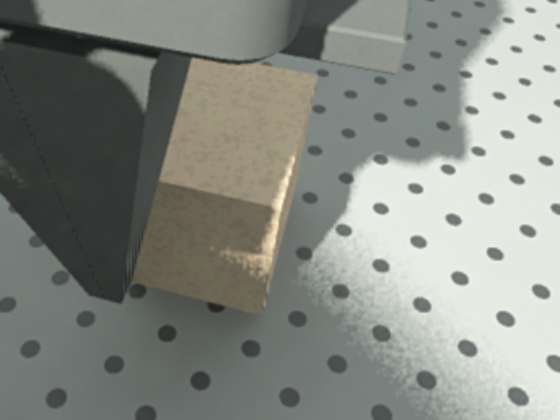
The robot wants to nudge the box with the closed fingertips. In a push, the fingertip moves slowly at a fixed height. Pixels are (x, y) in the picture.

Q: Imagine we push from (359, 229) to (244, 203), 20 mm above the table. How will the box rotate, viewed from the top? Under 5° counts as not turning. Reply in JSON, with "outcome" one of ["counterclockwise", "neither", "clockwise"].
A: {"outcome": "neither"}
